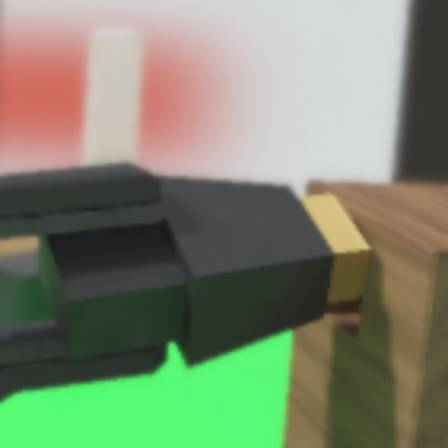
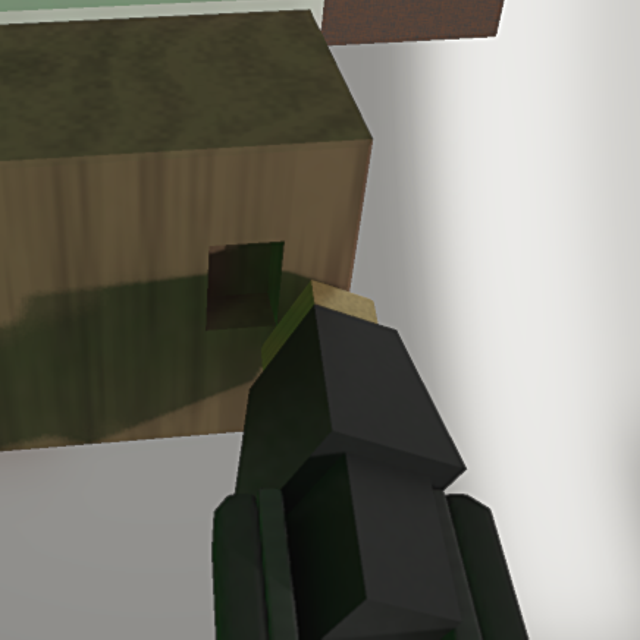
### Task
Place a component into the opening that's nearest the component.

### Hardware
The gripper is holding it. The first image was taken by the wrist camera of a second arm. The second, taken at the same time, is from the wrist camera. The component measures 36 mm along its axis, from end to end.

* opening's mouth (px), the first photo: (342, 297)
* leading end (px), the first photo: (347, 245)
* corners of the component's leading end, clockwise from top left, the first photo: (334, 195), (370, 248), (361, 295), (326, 241)
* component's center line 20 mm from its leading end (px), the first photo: (189, 265)
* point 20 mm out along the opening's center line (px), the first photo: (188, 297)
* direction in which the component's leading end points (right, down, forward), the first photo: [0.95, -0.16, 0.28]
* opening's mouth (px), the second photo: (244, 287)
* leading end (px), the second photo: (315, 321)
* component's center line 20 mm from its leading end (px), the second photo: (336, 482)
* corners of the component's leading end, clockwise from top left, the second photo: (311, 279), (370, 298), (319, 361), (263, 344)
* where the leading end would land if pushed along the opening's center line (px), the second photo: (311, 310)
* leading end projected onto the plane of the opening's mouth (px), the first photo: (361, 245)
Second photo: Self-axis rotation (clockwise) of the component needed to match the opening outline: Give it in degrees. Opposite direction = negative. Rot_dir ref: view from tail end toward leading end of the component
-23
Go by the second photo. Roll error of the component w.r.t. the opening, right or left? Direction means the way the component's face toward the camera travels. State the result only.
right
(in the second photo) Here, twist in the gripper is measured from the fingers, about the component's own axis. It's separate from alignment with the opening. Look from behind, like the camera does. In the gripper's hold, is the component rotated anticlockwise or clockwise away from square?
It's rotated clockwise by 23 degrees.
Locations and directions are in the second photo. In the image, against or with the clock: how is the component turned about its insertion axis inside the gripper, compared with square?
with the clock
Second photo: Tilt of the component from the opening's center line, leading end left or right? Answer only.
right
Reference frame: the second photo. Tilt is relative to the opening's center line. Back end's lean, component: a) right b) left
b
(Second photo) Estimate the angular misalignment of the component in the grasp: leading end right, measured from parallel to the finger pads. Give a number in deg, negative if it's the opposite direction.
1
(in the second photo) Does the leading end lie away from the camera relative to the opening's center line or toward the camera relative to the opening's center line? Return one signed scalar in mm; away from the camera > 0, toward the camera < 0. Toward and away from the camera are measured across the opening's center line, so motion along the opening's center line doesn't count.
6.0
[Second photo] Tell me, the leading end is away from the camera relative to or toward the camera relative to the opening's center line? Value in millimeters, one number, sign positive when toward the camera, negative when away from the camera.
-6.0
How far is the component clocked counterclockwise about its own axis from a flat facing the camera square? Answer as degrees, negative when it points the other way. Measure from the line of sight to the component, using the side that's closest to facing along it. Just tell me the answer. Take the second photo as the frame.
-34
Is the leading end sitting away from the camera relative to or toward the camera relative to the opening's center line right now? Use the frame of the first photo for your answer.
toward
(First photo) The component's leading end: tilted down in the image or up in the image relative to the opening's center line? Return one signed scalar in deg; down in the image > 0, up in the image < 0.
-8
